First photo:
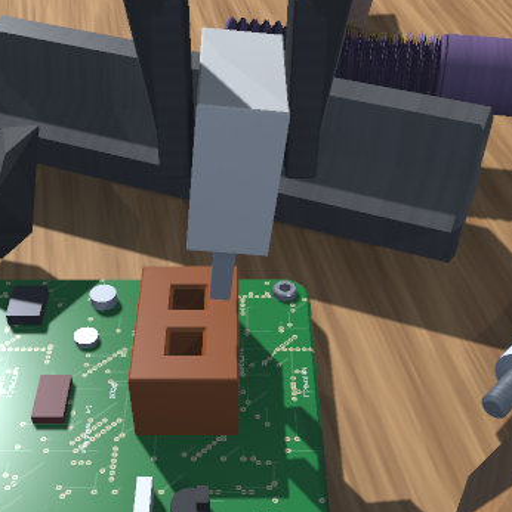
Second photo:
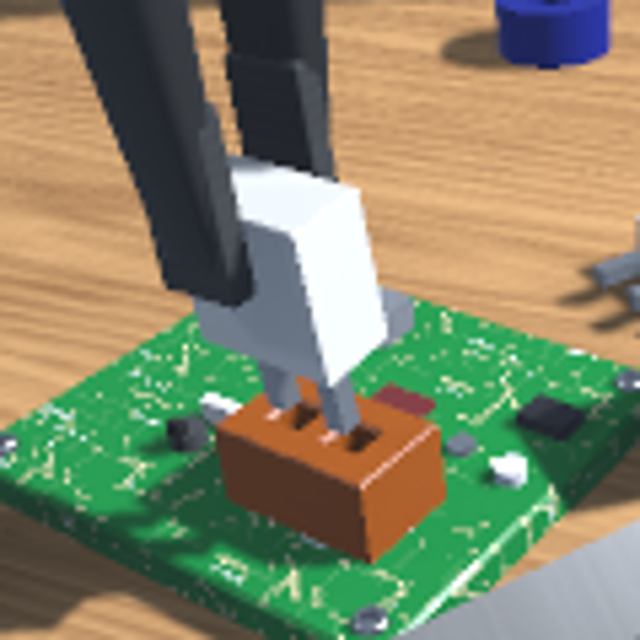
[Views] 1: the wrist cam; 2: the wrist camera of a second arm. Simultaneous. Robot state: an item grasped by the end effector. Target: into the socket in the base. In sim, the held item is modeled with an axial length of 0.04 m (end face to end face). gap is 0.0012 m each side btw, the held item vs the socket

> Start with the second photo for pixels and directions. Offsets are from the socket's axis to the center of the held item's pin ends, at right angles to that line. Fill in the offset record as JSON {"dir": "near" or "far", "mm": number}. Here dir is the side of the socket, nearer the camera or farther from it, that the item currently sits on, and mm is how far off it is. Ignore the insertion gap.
{"dir": "near", "mm": 8}
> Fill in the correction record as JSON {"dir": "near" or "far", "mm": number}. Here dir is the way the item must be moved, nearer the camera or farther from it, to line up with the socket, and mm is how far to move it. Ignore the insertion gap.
{"dir": "far", "mm": 8}
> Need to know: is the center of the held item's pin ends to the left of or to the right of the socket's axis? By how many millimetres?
Left, 1 mm
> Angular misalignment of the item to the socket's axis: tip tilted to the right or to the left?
Right
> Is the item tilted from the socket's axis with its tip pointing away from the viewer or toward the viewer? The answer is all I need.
Away
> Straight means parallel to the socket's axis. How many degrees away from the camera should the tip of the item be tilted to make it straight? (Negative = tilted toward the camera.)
-4°
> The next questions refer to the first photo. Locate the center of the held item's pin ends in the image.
(220, 271)
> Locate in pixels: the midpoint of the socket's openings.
(187, 318)
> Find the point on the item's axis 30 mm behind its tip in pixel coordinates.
(236, 124)
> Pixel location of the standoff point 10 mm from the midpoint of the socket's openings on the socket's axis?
(184, 276)
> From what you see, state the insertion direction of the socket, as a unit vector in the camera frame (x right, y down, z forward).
[0.00, 0.71, 0.70]
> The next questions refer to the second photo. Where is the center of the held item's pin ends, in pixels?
(314, 413)
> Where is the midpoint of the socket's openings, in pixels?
(324, 424)
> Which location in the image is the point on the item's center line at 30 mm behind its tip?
(272, 249)
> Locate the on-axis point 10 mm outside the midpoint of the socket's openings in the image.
(316, 371)
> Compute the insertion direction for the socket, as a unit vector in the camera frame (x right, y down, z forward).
[0.06, 0.87, 0.49]
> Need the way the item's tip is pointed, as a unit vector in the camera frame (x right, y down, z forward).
[0.11, 0.82, 0.56]
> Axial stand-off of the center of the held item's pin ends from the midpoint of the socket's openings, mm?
7 mm
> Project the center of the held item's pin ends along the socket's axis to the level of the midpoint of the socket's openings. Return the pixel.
(320, 453)
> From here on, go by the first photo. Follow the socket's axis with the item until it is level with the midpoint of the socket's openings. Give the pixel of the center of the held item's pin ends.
(221, 301)
